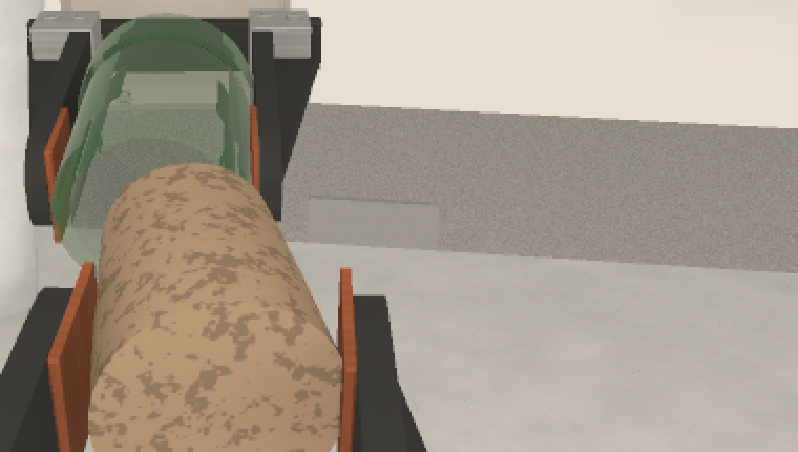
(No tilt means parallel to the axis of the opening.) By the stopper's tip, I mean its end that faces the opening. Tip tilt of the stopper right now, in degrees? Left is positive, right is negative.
+7.6°
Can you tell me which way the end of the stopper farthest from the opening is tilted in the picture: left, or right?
Right
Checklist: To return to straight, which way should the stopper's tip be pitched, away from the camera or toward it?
The tip should be pitched 2.4° toward the camera.
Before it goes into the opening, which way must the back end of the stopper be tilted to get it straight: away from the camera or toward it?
The back end must be tilted 2.4° away from the camera.
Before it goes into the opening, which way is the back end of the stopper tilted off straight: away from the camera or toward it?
The back end is tilted 2.4° toward the camera.
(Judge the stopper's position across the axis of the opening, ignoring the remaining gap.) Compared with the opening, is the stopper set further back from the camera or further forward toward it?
Further forward
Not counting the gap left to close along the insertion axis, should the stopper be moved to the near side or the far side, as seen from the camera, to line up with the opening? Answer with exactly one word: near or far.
far
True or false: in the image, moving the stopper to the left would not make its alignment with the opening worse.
True
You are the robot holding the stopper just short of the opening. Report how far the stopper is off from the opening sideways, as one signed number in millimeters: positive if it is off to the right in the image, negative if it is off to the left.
+7.3 mm
